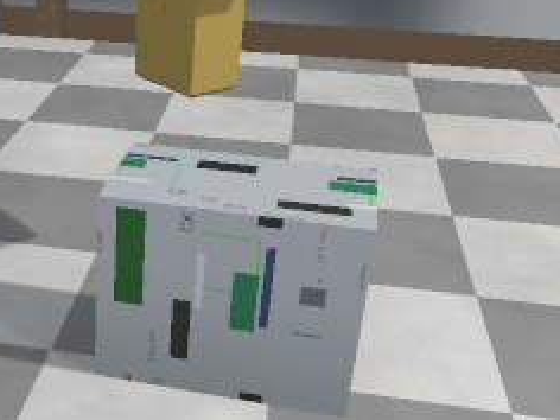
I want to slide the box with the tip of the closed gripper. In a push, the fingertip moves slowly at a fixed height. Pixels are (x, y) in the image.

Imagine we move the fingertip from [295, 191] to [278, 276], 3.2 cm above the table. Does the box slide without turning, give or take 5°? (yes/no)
no
